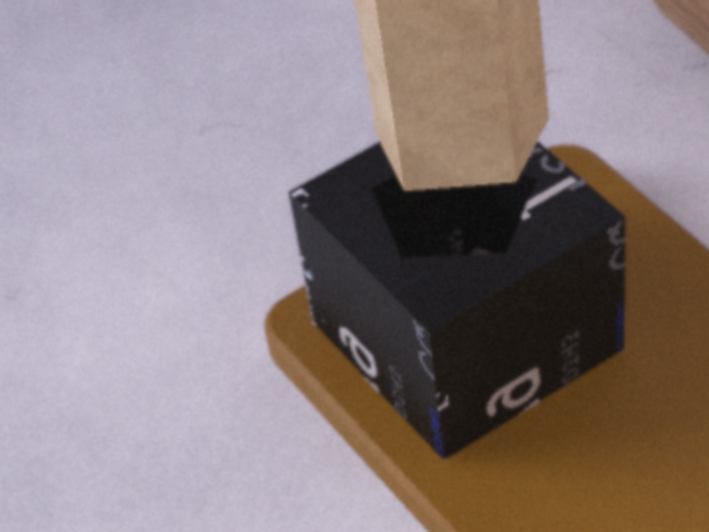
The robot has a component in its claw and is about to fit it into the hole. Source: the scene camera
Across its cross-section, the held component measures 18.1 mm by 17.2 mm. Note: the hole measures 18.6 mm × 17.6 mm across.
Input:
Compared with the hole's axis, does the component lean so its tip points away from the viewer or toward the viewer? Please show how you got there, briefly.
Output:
If it were straight, the component would be seen about 47° from end-on
It's seen about 56° from end-on
Its upper end leans 56 - 47 = 9° away from the viewer, so its tip points toward the viewer
Answer: Toward

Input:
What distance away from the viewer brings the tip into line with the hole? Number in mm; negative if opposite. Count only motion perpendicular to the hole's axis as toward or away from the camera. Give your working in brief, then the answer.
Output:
Tip at (461, 142), hole at (453, 203)
Gap along the axis ≈ 14.0 mm
Pushed straight in, it lands at (469, 237)
Its miss has a component of 35.2 px toward the viewer
Scale that way ≈ 6.51 px/mm
Offset = 35.2 / 6.51 = 5.4 mm
Answer: 5.4

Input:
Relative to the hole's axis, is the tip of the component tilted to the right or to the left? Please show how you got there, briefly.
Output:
Tip at (461, 142)
10 mm back along its center line: (451, 58)
If it were straight, that would be at (455, 67)
The difference has a component of 3.4 px to the left
At about 10.1 px/mm, that's 3.4 / 10.1 = 0.3 mm
Its upper end leans asin(0.3 / 10) = 2° that way, so its tip points to the right
Answer: Right

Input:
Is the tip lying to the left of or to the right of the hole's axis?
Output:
Right
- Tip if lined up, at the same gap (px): (445, 108)
